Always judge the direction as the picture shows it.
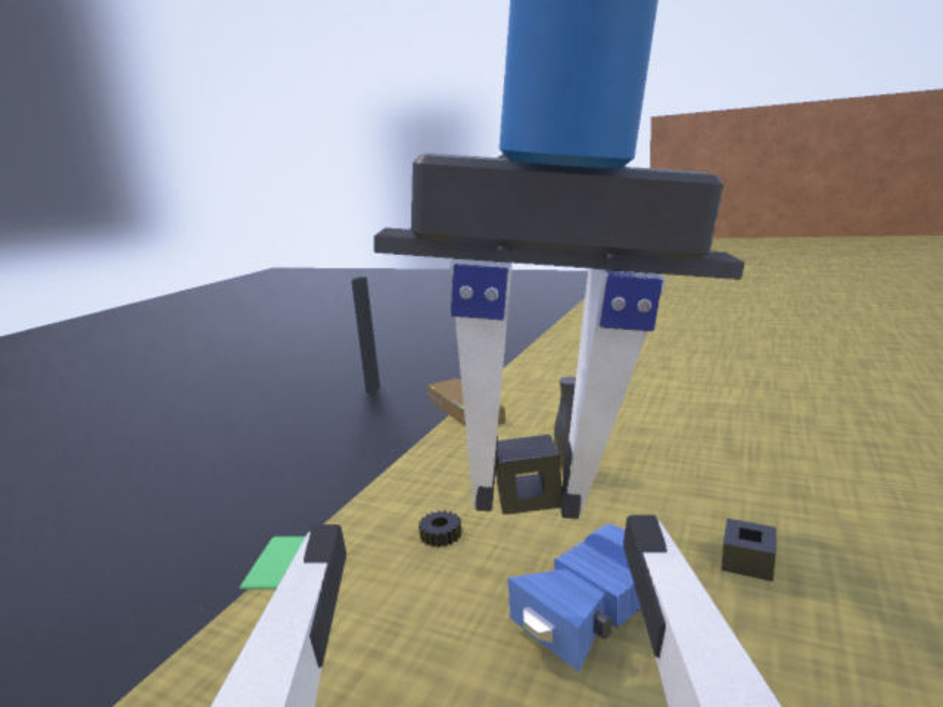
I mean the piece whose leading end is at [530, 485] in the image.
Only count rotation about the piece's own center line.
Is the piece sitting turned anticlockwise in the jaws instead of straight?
Yes
